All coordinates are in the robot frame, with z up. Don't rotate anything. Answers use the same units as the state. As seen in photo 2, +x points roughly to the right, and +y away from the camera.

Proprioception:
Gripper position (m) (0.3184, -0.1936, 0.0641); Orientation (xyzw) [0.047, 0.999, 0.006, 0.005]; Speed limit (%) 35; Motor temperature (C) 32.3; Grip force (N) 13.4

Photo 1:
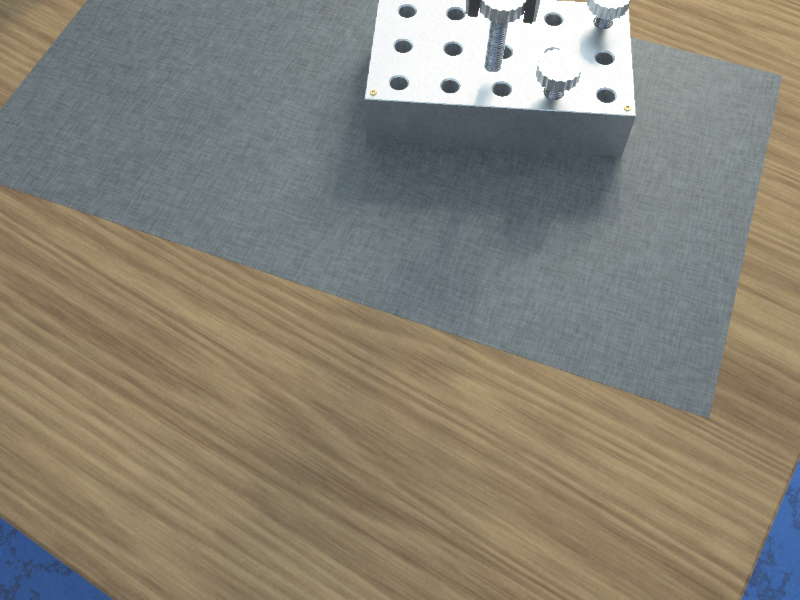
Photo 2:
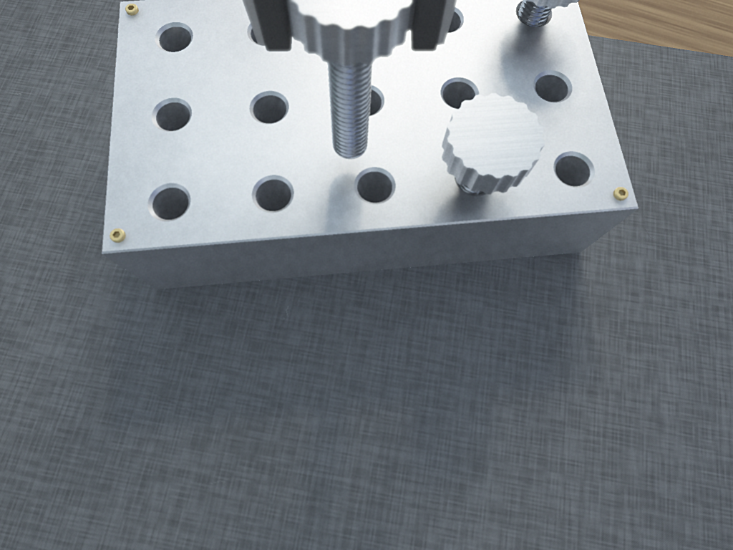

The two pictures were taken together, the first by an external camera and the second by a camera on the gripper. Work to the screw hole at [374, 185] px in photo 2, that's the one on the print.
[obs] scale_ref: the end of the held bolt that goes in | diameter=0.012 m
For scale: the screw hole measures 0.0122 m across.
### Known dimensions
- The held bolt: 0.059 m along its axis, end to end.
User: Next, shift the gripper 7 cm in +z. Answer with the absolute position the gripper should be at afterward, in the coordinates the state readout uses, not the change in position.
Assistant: (0.3184, -0.1936, 0.1341)
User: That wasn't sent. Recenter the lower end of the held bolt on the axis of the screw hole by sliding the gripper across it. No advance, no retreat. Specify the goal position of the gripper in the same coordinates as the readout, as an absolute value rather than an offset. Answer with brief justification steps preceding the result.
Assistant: Now at (0.3184, -0.1936, 0.0641)
Move by (0.0075, -0.0109, 0.0000)
x: 0.3184 + 0.0075 = 0.3259
y: -0.1936 - 0.0109 = -0.2045
z: 0.0641 + 0.0000 = 0.0641
Answer: (0.3259, -0.2045, 0.0641)
